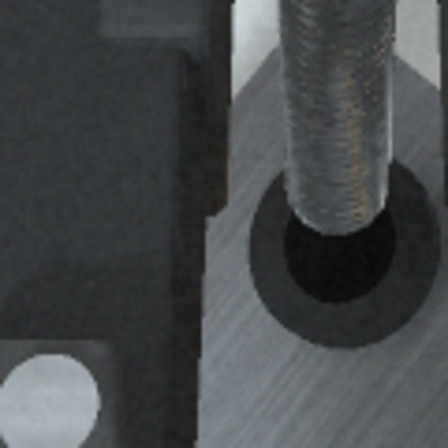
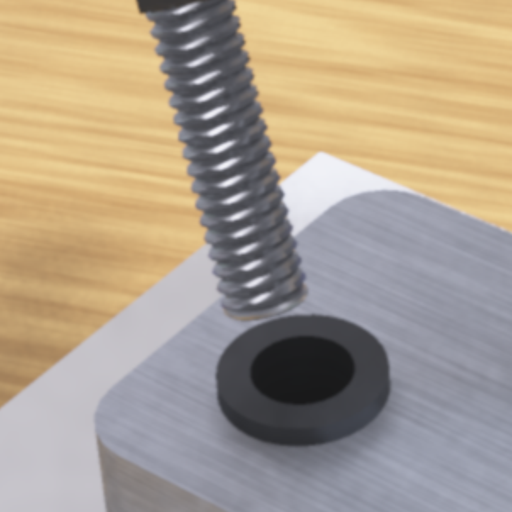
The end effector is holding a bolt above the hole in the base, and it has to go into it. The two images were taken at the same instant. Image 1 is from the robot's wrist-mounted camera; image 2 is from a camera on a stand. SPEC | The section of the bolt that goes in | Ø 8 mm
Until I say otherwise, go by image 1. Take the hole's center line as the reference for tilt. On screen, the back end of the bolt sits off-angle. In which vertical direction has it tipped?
Up

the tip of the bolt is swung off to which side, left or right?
left

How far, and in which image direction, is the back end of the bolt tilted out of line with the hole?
18° to the right

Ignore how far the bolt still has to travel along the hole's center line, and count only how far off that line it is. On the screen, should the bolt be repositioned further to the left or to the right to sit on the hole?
It should be repositioned further to the left.

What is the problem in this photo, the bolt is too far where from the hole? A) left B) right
B

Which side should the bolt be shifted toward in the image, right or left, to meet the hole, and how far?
Left, 1.9 mm

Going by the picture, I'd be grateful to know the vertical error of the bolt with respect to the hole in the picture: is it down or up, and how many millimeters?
Up, 2.7 mm

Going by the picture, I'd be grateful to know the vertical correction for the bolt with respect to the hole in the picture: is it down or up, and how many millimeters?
Down, 2.7 mm
